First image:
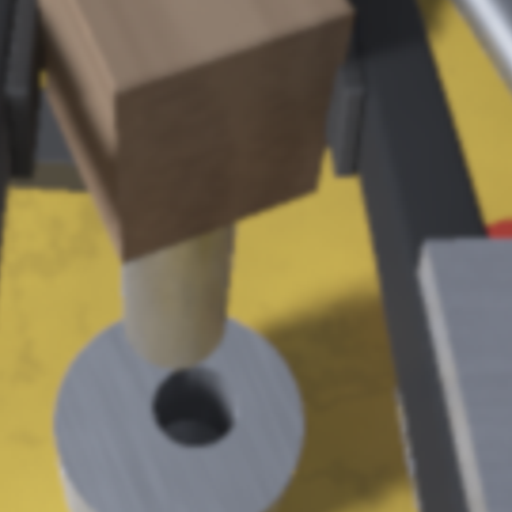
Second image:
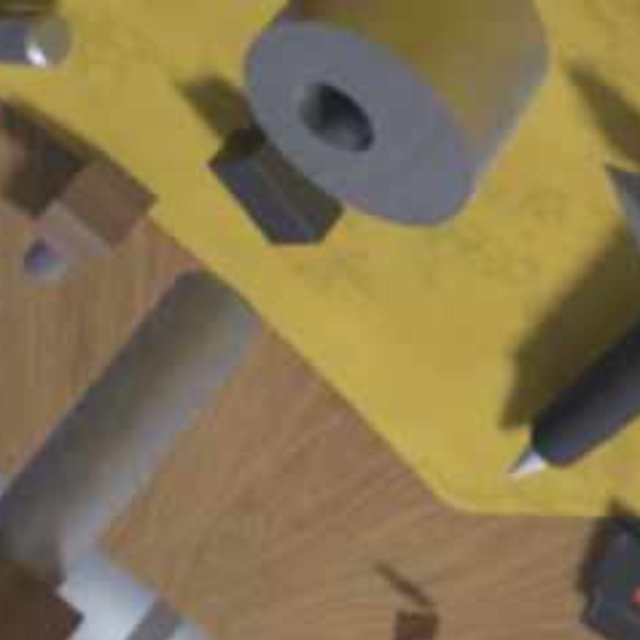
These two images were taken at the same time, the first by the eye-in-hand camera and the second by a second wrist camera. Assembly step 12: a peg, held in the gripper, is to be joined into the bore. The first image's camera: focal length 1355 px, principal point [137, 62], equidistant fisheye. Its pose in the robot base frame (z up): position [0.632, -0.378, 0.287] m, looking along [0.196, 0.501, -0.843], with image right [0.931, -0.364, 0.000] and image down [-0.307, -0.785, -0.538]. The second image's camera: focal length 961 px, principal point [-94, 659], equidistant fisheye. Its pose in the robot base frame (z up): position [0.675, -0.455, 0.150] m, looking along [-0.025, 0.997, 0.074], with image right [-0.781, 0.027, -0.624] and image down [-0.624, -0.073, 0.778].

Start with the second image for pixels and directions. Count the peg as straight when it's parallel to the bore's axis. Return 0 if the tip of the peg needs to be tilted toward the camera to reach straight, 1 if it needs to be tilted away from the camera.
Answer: 1
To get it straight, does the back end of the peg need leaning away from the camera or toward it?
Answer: Toward the camera
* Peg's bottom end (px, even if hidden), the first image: [174, 326]
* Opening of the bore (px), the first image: [195, 406]
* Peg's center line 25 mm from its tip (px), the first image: [176, 259]
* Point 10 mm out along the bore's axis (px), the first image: [197, 389]
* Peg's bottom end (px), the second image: [225, 297]
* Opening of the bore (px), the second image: [333, 117]
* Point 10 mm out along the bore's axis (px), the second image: [306, 150]
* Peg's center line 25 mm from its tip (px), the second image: [137, 407]
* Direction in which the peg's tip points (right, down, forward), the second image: [0.62, -0.78, -0.11]
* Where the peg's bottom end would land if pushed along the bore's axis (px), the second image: [350, 138]
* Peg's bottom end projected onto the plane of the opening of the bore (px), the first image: [169, 408]
